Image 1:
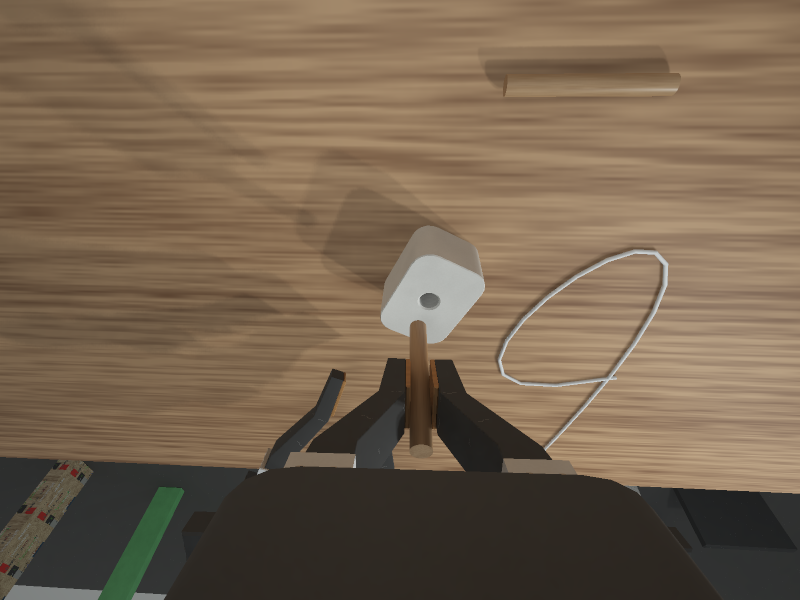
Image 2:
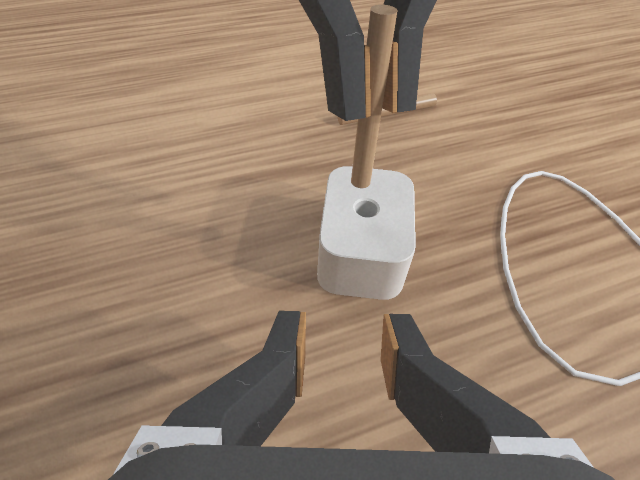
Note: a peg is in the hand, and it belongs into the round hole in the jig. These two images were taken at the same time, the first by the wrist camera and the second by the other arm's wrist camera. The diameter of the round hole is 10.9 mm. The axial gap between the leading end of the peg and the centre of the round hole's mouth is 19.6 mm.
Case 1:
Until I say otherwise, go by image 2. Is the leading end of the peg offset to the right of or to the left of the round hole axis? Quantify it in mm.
Left, 4.5 mm

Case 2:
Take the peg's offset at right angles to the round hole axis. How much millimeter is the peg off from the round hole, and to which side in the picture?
4.5 mm to the left

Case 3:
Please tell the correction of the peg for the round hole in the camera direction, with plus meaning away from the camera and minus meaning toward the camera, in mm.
+3.9 mm

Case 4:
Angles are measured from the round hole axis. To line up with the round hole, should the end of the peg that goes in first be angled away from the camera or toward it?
away
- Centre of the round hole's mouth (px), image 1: [429, 301]
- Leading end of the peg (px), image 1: [418, 326]
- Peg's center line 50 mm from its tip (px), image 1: [420, 403]
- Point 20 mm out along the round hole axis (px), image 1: [429, 326]
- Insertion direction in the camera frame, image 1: [0.05, -0.63, 0.78]
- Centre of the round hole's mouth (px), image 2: [366, 207]
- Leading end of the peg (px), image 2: [360, 181]
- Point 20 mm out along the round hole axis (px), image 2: [371, 176]
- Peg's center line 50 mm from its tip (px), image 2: [375, 72]
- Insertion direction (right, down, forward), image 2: [-0.04, 0.62, 0.78]
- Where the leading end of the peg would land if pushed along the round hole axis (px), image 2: [356, 212]
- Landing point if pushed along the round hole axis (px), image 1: [418, 302]
